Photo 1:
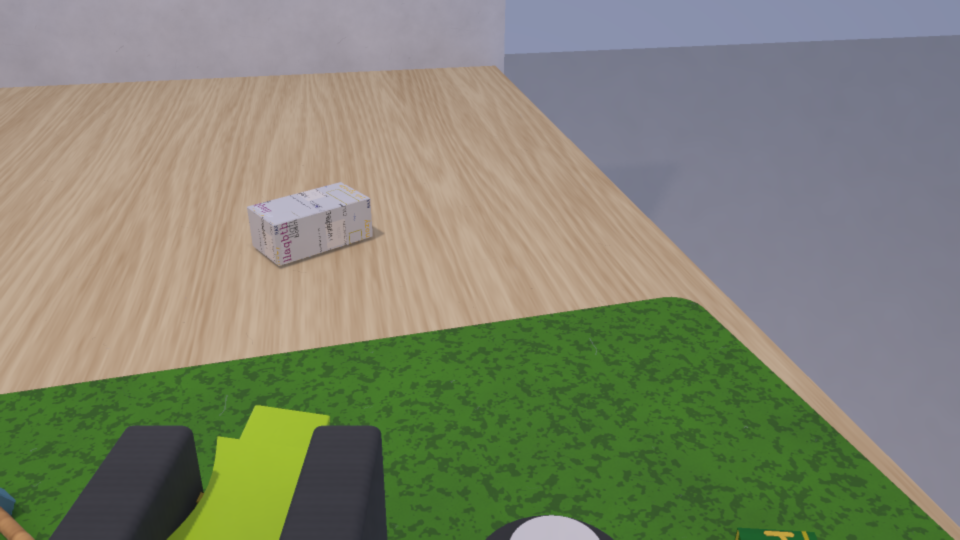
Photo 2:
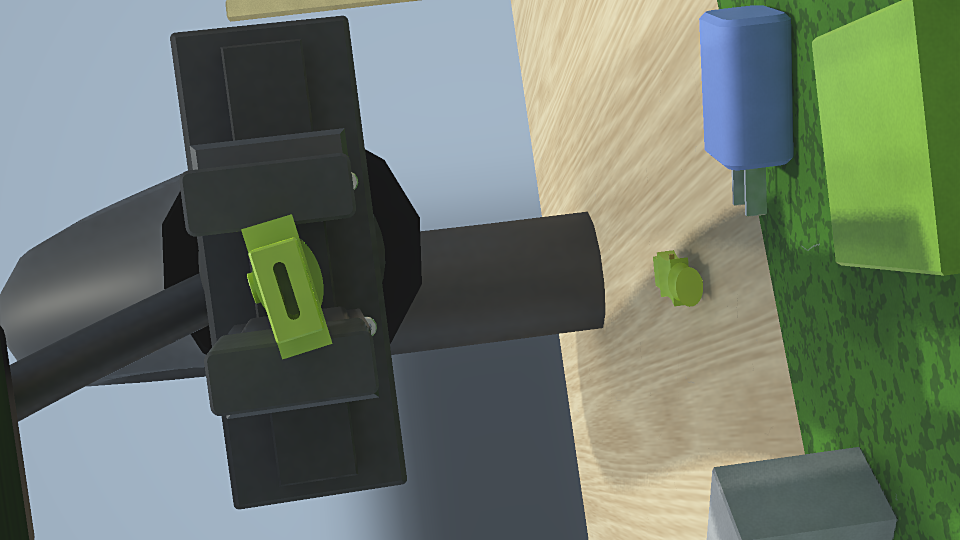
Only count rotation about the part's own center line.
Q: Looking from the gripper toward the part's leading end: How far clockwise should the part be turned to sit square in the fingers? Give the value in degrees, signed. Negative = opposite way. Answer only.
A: -9.9

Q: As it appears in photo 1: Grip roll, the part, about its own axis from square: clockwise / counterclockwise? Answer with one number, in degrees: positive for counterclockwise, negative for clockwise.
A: -9.9

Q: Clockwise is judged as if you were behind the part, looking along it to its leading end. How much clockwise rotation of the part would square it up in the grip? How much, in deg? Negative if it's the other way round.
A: -9.9
